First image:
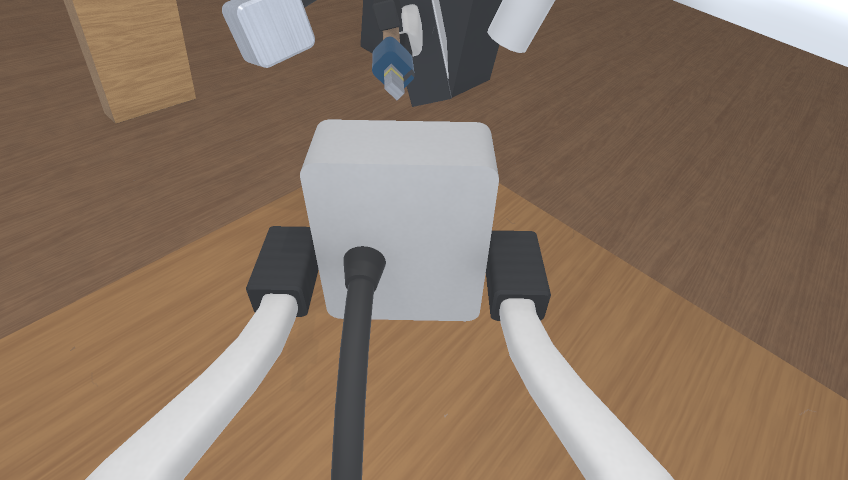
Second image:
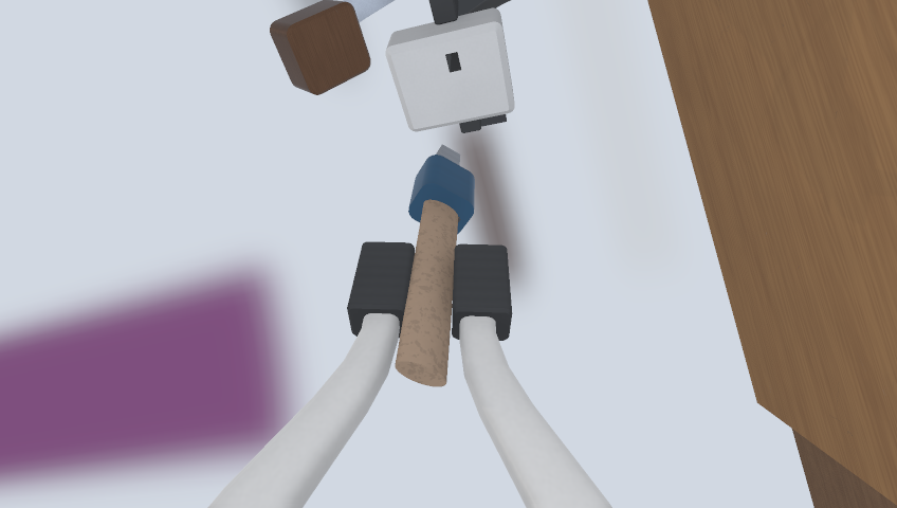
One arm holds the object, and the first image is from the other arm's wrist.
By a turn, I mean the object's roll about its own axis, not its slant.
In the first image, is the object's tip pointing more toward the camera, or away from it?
Toward
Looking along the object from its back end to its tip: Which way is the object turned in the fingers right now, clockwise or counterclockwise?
Clockwise
